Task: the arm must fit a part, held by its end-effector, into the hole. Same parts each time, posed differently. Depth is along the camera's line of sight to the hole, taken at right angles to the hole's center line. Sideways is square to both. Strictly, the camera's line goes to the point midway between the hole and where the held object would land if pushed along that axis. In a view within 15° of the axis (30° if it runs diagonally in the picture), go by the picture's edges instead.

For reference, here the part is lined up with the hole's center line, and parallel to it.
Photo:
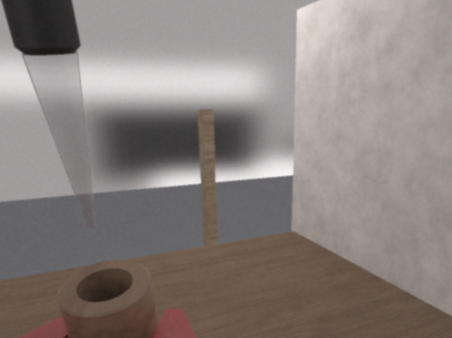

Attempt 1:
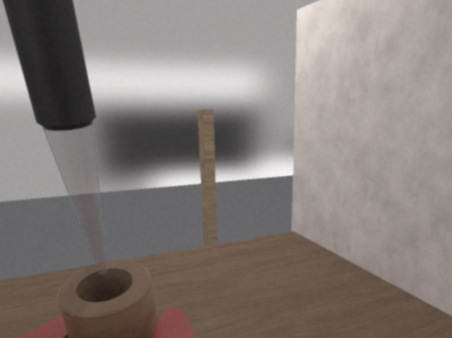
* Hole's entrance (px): (105, 284)
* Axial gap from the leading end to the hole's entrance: 2.8 mm

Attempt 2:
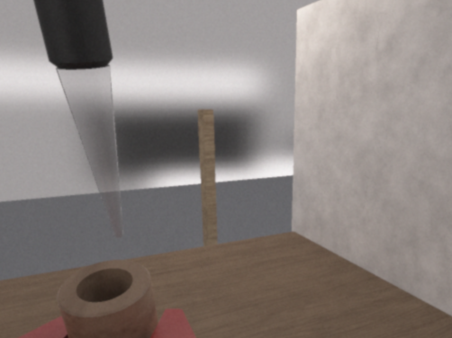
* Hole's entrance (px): (105, 284)
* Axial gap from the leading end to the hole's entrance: 11.8 mm

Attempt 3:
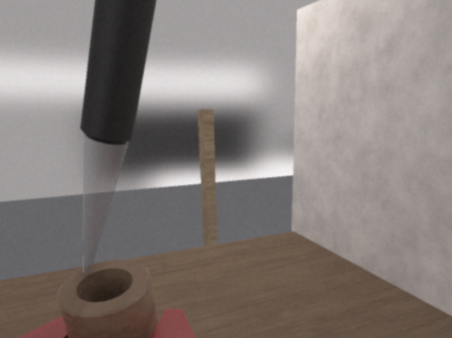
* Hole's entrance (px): (105, 284)
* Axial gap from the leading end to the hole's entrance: 0.4 mm
